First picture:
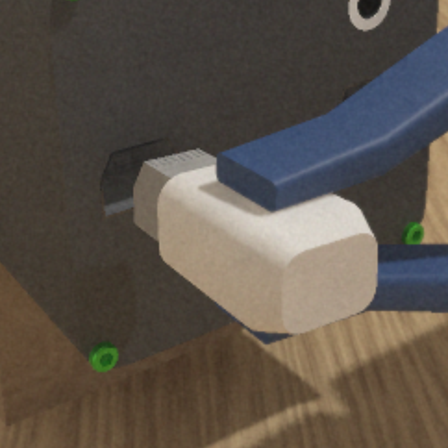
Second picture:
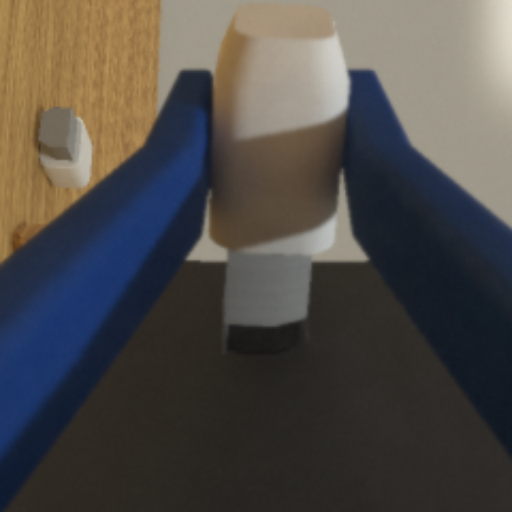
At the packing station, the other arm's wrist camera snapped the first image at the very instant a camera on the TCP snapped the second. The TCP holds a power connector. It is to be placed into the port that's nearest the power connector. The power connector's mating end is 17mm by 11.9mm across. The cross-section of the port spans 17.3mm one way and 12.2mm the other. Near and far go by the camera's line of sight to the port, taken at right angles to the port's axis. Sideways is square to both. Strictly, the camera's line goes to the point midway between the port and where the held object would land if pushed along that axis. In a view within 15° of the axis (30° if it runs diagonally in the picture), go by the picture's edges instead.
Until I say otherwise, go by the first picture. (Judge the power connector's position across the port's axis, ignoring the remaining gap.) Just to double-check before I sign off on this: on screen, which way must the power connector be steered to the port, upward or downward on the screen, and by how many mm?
Downward, 2 mm

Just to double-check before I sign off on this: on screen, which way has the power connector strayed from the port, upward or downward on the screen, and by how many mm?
Upward, 2 mm

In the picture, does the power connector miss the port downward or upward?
It misses upward in the picture.

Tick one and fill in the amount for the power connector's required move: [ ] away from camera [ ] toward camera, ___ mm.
Toward camera, 2 mm

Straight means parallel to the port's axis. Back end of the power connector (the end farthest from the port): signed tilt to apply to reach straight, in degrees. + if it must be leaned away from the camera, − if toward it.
3°

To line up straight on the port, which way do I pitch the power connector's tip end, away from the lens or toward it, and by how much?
Toward the lens, 3°

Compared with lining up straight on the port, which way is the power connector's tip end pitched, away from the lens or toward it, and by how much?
Away from the lens, 3°
